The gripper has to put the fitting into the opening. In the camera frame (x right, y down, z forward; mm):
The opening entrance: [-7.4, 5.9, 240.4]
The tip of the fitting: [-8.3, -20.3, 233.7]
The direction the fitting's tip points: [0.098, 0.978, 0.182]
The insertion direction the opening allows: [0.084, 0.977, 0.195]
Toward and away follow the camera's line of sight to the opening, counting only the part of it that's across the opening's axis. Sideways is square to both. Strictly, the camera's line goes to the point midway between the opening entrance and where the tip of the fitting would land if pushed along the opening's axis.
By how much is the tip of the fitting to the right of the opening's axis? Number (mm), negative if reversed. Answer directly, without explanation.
1.4
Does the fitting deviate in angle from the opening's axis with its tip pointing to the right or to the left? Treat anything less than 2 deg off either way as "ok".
ok
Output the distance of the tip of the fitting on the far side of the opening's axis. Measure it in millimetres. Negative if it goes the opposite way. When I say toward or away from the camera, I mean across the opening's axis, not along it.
-1.4
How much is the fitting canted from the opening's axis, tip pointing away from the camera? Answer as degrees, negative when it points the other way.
-1
